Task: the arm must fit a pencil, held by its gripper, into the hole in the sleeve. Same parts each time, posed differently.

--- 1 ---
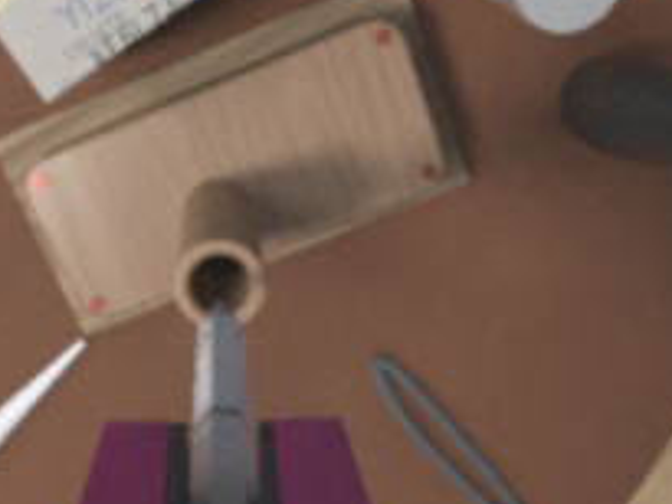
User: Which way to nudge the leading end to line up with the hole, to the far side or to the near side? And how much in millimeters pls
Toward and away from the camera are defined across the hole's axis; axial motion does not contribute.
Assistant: 0 mm
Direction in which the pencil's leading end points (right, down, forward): [-0.03, -0.38, 0.93]

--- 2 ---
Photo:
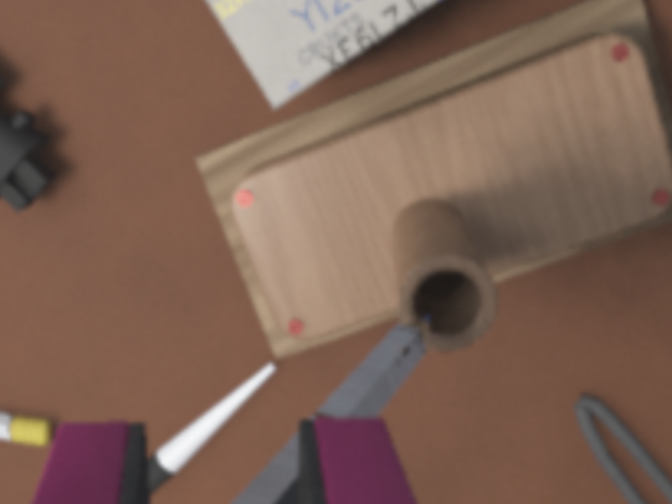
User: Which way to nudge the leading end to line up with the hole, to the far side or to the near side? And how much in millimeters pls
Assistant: 1 mm to the near side
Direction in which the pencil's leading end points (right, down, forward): [0.37, -0.33, 0.87]

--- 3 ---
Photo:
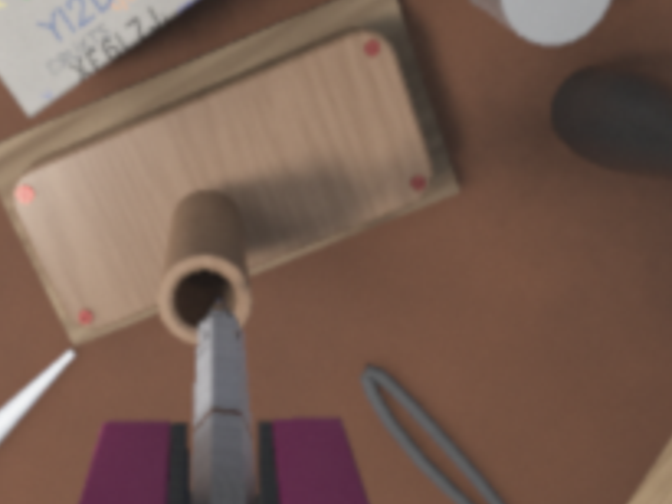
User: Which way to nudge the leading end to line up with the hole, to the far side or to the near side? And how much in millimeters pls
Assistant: 3 mm to the far side
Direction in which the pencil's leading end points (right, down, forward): [-0.03, -0.38, 0.93]
